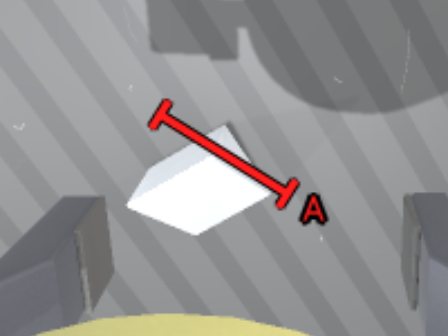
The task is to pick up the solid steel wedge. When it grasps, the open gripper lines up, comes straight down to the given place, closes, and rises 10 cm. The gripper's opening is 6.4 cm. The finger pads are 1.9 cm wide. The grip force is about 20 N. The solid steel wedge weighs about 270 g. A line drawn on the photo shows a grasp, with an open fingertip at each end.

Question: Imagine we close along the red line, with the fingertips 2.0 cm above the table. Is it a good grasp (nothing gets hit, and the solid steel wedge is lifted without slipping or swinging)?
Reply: No.
